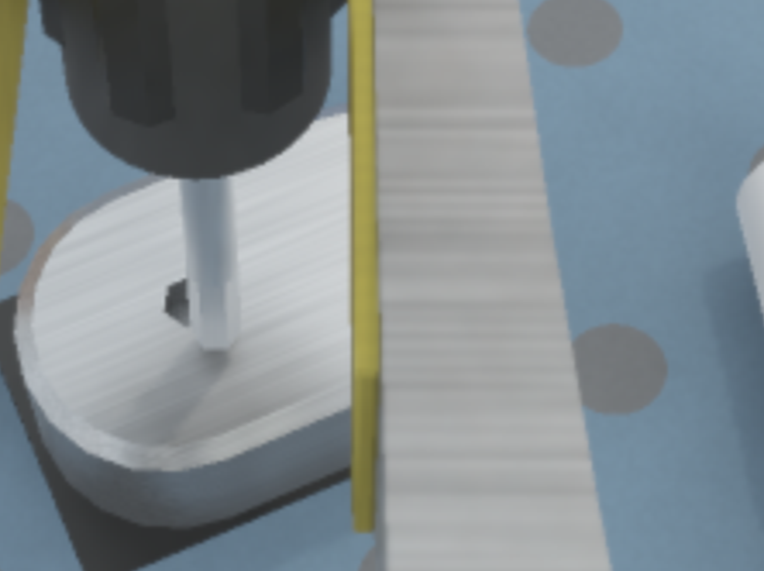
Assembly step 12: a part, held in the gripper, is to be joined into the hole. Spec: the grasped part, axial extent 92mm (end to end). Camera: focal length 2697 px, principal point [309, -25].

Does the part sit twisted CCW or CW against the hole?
It sits twisted 24° CW.
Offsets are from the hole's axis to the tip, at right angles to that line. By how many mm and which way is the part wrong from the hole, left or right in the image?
1.7 mm right
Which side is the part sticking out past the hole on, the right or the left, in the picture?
right
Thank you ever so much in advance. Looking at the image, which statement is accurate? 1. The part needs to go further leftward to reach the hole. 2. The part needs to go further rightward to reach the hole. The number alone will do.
1
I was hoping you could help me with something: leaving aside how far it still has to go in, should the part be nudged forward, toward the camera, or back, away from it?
back
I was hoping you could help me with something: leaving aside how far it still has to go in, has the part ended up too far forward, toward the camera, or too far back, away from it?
forward
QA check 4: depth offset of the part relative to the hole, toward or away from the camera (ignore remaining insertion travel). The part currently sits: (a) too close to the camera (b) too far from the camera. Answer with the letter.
a
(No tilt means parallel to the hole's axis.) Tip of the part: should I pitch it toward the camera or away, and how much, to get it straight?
Away, 8°
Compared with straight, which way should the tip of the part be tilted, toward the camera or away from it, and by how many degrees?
Away from the camera, 8°
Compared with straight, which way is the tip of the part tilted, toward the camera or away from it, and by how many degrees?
Toward the camera, 8°
